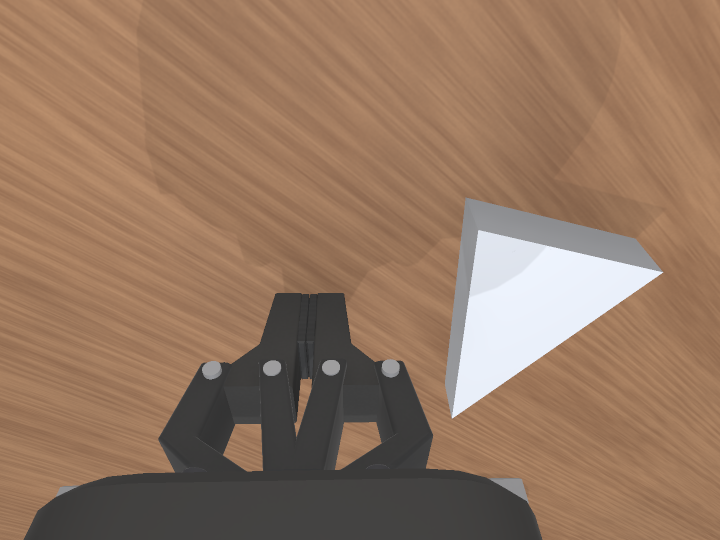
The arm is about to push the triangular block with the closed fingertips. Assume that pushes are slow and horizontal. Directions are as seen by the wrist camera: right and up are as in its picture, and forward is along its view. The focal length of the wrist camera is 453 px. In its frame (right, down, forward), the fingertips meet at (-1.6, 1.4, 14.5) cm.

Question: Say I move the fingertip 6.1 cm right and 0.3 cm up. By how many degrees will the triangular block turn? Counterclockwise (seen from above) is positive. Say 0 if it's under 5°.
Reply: 0
